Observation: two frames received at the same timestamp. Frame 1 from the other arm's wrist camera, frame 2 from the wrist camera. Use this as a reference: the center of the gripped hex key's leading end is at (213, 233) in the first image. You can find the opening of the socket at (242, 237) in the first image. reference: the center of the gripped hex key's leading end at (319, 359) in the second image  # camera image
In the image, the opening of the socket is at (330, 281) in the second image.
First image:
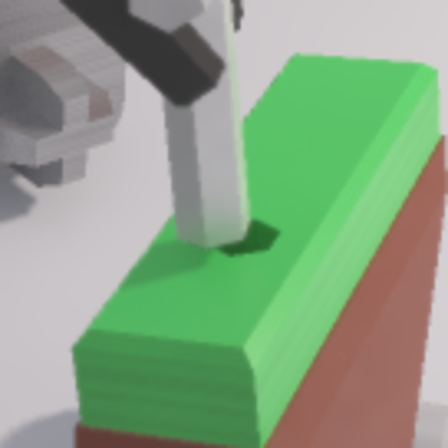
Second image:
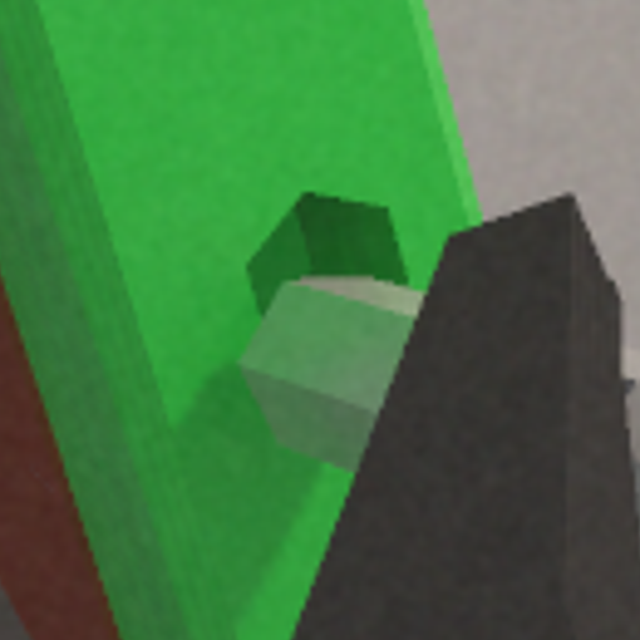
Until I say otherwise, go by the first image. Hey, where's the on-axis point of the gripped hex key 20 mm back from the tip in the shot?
(200, 90)
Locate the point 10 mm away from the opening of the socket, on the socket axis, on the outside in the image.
(236, 168)
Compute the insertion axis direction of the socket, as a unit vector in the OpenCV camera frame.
[0.09, 0.89, 0.45]
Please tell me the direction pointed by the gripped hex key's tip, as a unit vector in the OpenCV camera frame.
[0.09, 0.89, 0.45]
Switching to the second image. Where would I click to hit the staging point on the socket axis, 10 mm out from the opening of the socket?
(422, 307)
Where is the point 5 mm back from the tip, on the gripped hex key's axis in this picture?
(364, 373)
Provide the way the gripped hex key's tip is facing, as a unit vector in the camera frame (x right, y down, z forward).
[-0.53, -0.17, 0.83]
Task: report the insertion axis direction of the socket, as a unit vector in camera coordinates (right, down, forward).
[-0.53, -0.17, 0.83]
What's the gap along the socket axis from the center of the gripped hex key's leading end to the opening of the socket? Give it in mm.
2 mm
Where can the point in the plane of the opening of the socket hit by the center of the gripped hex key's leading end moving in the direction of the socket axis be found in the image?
(302, 353)
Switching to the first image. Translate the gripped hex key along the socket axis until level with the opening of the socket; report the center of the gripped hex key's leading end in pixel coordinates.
(215, 246)
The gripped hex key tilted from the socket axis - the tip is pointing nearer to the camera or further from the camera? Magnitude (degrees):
0°
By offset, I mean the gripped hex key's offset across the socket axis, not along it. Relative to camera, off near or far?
Near
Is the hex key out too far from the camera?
No
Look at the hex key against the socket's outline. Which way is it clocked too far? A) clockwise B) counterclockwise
B
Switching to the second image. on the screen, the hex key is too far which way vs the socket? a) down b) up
a
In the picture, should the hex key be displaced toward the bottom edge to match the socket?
No
